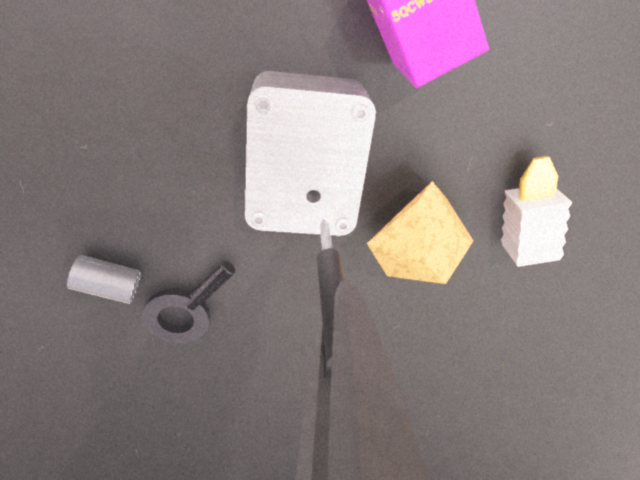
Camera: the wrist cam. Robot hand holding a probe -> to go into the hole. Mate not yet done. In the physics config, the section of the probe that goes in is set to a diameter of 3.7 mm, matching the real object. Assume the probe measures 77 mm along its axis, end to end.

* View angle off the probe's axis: 29°
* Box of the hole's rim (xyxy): [305, 190, 320, 203]
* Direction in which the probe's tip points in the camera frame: [-0.06, -0.52, 0.85]
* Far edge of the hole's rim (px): [314, 203]
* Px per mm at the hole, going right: 2.6
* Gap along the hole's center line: 5.7 mm
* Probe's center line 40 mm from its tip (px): [331, 280]
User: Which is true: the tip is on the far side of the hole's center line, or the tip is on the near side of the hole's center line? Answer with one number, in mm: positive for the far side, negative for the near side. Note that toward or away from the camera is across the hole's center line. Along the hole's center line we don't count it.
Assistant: 6.6
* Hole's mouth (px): [313, 197]
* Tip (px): [323, 218]
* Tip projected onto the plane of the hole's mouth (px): [322, 211]
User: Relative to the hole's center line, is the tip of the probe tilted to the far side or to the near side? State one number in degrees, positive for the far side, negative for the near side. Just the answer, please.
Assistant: 1
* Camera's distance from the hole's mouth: 17.4 cm
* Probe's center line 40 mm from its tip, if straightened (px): [330, 282]
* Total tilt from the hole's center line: 1°
